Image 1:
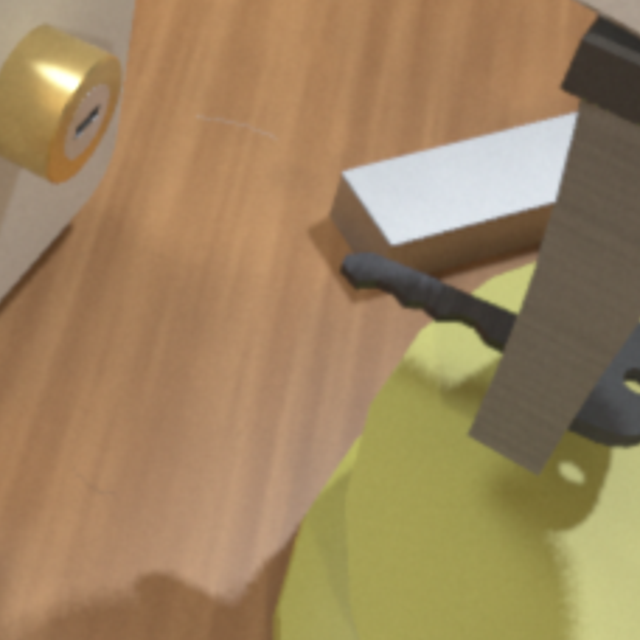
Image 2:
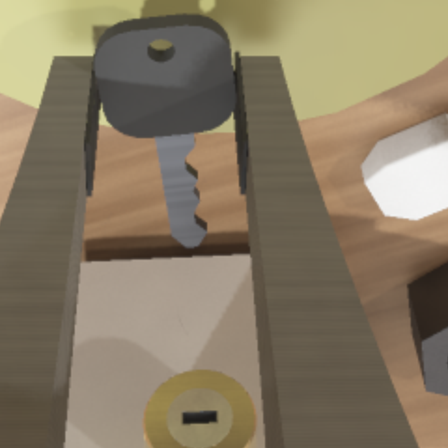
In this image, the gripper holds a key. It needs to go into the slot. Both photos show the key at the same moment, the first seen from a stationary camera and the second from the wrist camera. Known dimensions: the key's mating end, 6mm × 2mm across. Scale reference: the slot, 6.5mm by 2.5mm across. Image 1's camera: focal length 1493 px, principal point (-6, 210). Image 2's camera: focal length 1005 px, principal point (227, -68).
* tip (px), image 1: (342, 263)
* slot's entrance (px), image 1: (86, 121)
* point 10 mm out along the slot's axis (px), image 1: (146, 151)
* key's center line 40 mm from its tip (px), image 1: (636, 387)
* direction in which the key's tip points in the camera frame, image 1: [-0.87, -0.39, 0.31]
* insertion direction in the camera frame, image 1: [-0.83, -0.44, 0.35]
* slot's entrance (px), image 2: (199, 417)
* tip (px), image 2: (192, 242)
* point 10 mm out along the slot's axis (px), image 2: (198, 381)
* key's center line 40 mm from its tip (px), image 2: (161, 44)
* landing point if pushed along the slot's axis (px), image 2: (198, 403)
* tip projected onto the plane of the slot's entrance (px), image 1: (85, 134)
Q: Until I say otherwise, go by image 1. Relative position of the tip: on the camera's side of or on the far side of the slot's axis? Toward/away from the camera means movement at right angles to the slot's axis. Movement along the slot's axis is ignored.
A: far side
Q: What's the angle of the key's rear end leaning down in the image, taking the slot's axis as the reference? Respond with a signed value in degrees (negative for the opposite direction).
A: -3
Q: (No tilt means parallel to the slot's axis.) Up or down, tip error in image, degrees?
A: Down 3°
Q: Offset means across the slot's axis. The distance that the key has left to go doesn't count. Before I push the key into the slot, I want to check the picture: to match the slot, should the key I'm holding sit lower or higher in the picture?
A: higher
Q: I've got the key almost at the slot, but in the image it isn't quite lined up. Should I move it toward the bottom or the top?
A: top
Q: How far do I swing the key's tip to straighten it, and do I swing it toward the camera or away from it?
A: 3°, away from the camera
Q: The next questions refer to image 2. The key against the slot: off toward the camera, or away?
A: away
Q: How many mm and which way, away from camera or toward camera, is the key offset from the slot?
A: 2.9 mm away from the camera.
